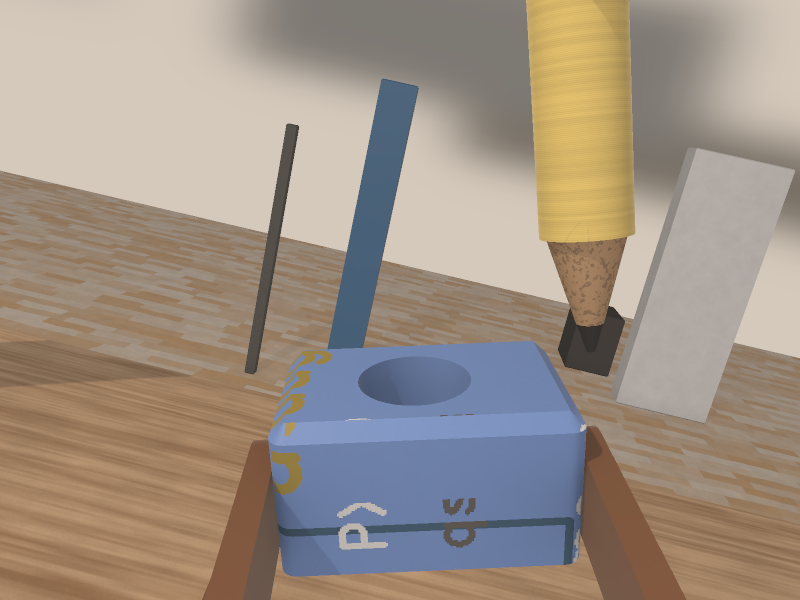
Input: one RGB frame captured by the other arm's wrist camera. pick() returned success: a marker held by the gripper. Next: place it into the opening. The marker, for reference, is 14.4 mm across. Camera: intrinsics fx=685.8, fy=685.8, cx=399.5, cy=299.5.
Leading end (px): [591, 351]
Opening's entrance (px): [414, 379]
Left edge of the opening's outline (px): [359, 377]
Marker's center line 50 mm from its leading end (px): [577, 20]
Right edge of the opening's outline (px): [471, 380]
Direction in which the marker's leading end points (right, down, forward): [0.09, 0.98, 0.20]
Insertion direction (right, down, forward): [0.04, 0.95, 0.32]
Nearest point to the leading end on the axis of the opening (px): [413, 358]
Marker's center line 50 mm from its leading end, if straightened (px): [610, 13]
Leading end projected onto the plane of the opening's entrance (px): [589, 371]

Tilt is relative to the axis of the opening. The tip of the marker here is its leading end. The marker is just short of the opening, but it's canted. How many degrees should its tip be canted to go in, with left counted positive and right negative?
+4.4°

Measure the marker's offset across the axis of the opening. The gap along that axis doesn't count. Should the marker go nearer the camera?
Yes

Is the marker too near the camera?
No

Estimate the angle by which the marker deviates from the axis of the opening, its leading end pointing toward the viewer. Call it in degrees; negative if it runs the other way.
+7.0

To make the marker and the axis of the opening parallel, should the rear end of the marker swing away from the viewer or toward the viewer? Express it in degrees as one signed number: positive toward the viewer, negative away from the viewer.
+7.0
